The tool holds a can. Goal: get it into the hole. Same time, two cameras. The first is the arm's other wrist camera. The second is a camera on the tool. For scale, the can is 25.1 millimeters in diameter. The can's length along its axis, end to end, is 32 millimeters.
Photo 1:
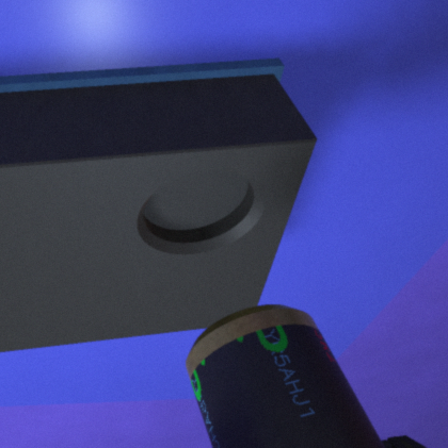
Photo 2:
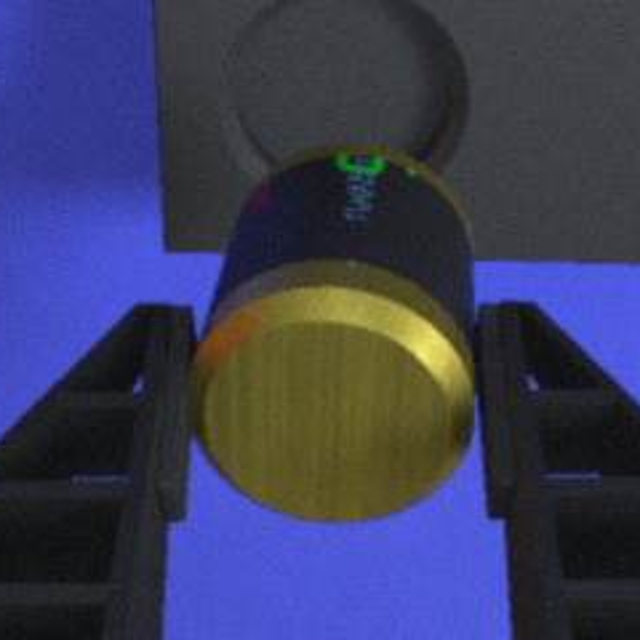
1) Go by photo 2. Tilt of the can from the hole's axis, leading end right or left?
right
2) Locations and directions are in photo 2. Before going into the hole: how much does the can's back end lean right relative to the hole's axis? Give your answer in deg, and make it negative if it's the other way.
-5
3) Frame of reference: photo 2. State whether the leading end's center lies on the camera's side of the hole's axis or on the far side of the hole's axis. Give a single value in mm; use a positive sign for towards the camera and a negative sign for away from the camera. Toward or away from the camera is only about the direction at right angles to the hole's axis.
-3
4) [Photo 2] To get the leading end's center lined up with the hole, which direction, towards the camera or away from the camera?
towards
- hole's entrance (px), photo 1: [201, 214]
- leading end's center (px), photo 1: [245, 336]
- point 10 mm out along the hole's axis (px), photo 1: [214, 251]
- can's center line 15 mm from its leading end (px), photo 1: [284, 425]
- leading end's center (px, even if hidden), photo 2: [353, 243]
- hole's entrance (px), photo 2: [344, 104]
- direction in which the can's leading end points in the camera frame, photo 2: [0.07, -0.52, 0.85]
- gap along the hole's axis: 30 mm
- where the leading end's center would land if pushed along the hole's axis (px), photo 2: [351, 126]
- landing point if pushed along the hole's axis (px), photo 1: [199, 207]
